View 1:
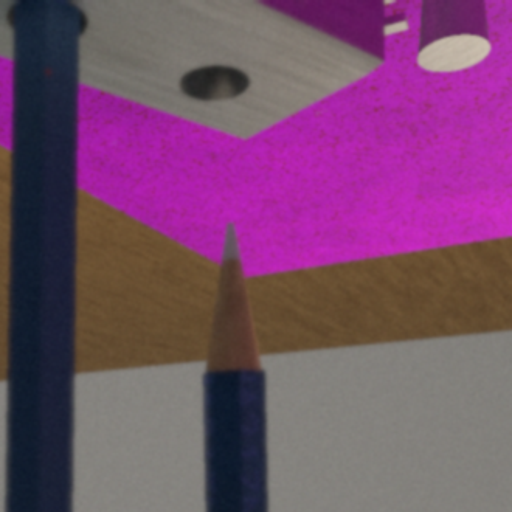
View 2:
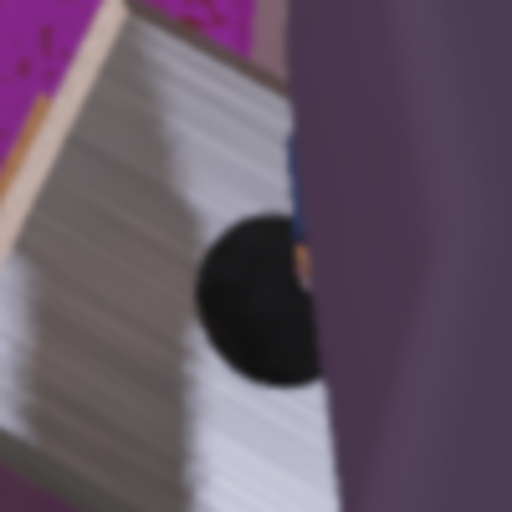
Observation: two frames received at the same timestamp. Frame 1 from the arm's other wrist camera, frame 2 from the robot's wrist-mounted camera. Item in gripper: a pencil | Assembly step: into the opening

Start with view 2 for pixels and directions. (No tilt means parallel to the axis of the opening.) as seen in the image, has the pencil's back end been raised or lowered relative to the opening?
it's been raised.

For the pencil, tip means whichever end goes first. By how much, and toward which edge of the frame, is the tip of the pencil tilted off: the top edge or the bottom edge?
3° toward the bottom edge

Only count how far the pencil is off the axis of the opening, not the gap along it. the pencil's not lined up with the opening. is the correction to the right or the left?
to the right

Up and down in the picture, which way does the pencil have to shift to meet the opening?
Up

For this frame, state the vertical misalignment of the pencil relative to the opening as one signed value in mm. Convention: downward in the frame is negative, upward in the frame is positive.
-1.9 mm
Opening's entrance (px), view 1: [214, 83]
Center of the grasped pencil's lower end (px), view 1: [230, 223]
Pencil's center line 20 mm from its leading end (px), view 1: [233, 367]
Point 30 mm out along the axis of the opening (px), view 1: [213, 291]
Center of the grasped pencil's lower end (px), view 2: [310, 282]
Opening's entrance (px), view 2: [278, 300]
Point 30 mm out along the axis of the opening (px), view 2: [381, 217]
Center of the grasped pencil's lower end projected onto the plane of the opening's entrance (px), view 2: [247, 332]
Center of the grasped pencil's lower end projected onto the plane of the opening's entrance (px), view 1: [231, 78]
